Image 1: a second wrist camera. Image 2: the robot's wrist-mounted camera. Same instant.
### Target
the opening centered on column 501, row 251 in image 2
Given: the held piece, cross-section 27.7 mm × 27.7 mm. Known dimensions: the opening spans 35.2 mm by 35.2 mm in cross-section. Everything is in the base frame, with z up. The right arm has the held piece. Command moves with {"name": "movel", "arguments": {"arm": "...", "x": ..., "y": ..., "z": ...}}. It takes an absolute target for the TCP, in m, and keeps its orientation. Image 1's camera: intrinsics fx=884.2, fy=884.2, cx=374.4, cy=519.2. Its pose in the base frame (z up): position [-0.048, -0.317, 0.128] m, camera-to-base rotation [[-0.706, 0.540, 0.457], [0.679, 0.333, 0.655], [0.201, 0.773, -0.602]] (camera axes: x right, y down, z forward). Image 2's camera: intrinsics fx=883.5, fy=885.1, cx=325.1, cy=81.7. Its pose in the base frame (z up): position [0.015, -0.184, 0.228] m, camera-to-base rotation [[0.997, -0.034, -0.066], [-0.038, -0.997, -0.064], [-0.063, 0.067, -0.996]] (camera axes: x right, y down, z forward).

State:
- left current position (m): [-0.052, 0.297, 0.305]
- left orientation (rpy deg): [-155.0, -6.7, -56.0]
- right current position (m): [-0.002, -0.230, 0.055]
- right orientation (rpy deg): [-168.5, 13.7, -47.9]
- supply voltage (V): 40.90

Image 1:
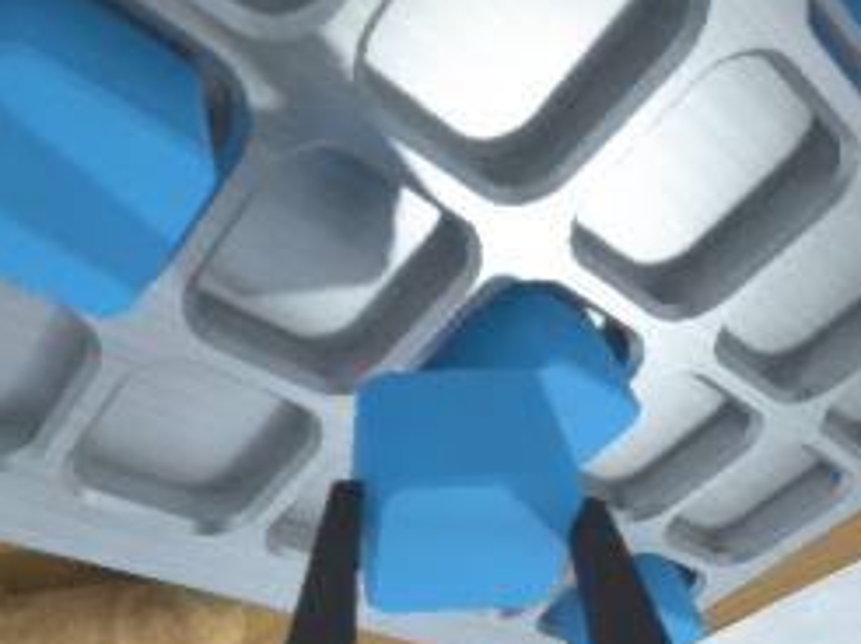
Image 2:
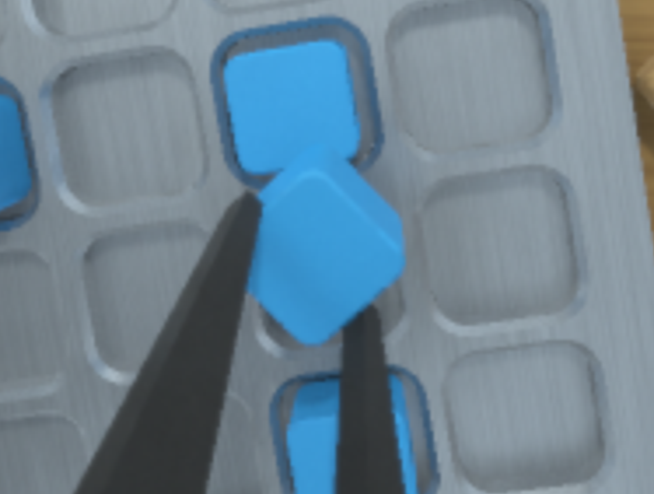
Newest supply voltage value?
40.90 V

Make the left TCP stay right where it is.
{"name": "movel", "arguments": {"arm": "left", "x": -0.052, "y": 0.297, "z": 0.305}}

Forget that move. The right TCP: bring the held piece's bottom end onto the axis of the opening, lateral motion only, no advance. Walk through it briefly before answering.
Now at [-0.002, -0.230, 0.055]
Move by [0.041, -0.013, 0.000]
x: -0.002 + 0.041 = 0.039
y: -0.230 - 0.013 = -0.243
z: 0.055 + 0.000 = 0.055
Answer: {"name": "movel", "arguments": {"arm": "right", "x": 0.039, "y": -0.243, "z": 0.055}}
